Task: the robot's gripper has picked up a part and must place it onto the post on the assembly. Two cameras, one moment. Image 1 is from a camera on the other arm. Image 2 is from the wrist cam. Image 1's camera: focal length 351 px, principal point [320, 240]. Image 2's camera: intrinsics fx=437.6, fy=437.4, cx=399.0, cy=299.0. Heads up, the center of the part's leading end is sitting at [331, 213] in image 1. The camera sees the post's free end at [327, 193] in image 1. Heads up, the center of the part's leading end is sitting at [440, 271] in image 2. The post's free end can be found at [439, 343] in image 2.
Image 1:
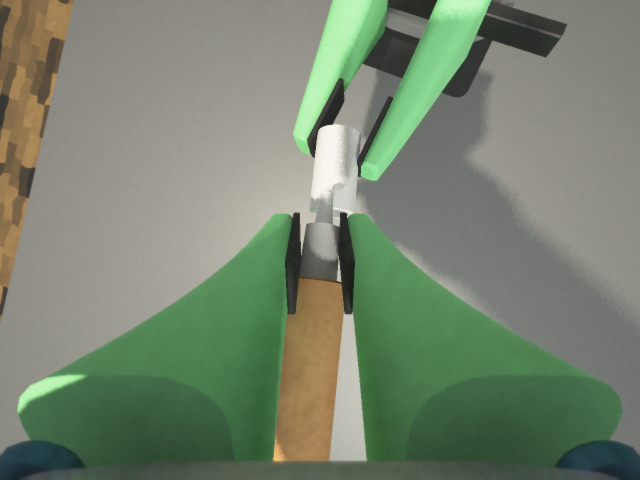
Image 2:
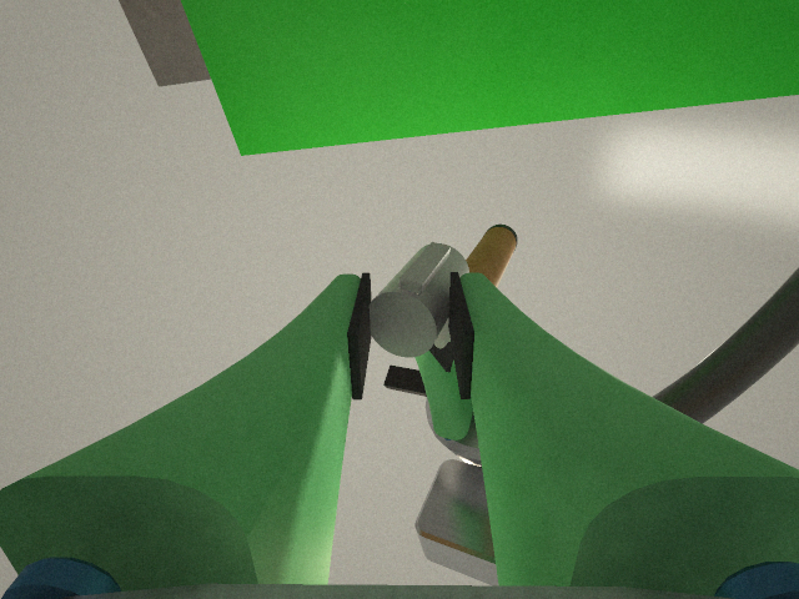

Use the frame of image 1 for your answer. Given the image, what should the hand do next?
Tilt the part's rear end 4° farther from the camera, pivoting on its leading end. Shift the part 2.0 mm left and 21.6 mm closer to the camera. Then push it straight on.
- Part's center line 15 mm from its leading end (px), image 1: [335, 171]
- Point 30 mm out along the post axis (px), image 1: [338, 99]
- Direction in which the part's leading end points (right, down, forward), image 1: [-0.10, 0.98, -0.14]
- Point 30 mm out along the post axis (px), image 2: [401, 407]
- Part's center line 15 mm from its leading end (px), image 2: [421, 296]
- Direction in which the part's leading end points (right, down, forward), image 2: [0.36, -0.44, 0.82]
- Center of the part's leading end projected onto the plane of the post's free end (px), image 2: [440, 270]
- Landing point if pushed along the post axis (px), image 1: [331, 215]
